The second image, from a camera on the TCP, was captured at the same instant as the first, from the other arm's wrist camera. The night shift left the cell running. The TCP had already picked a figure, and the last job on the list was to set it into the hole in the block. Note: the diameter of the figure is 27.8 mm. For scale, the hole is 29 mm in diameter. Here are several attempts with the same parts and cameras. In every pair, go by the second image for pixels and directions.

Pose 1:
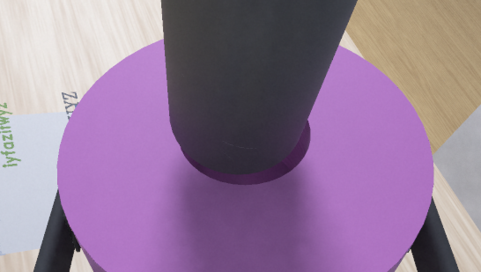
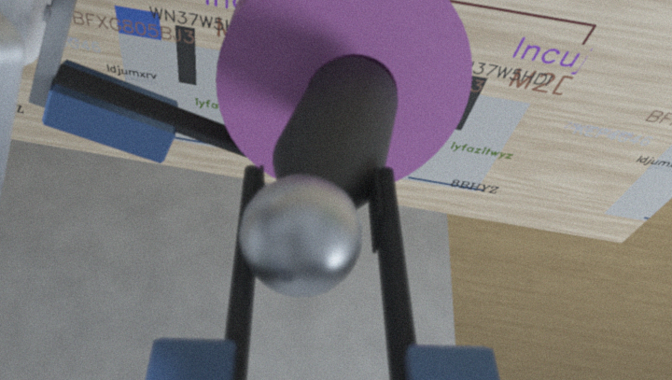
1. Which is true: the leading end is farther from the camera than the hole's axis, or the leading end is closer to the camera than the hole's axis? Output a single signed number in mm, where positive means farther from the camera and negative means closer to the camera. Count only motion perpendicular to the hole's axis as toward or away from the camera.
-2.2

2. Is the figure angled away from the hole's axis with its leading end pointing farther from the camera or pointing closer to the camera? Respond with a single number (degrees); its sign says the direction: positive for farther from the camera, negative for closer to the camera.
4

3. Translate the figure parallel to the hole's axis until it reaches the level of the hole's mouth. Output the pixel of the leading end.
(350, 92)

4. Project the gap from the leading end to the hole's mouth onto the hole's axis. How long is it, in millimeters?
6.6 mm

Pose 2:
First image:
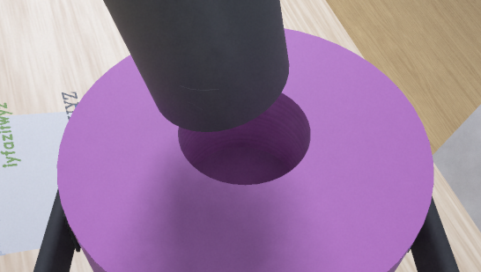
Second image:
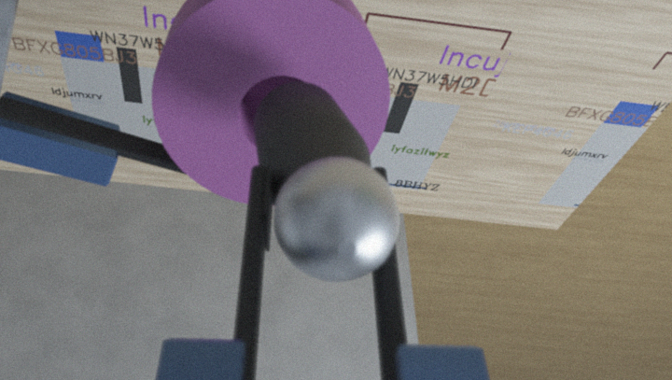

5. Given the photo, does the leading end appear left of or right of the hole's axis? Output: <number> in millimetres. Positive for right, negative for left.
4.9

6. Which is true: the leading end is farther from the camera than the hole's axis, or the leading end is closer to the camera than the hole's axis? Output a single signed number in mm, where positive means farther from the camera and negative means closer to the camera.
-2.9

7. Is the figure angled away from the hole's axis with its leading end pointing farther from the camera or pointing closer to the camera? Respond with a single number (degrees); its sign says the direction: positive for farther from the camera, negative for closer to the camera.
12

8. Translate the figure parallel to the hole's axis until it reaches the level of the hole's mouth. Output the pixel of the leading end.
(294, 106)

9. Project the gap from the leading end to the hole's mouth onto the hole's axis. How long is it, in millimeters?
13.3 mm

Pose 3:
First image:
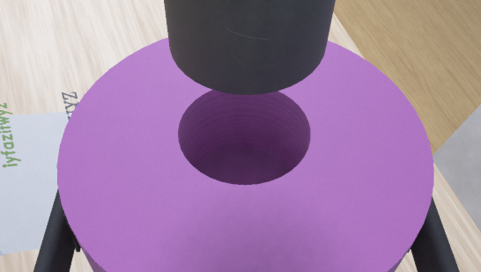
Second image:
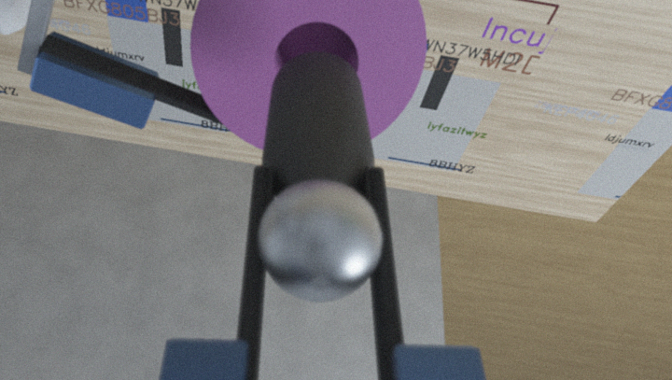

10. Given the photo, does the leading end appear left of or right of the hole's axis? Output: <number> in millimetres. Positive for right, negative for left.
-0.1

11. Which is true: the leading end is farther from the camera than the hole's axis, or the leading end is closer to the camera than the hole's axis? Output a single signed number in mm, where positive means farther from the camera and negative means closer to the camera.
-0.2

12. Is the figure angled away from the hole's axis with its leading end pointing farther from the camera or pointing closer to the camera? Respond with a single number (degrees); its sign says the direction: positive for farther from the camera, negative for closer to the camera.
0

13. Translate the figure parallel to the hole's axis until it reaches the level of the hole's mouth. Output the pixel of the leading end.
(315, 64)

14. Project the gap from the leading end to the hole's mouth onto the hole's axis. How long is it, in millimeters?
24.3 mm
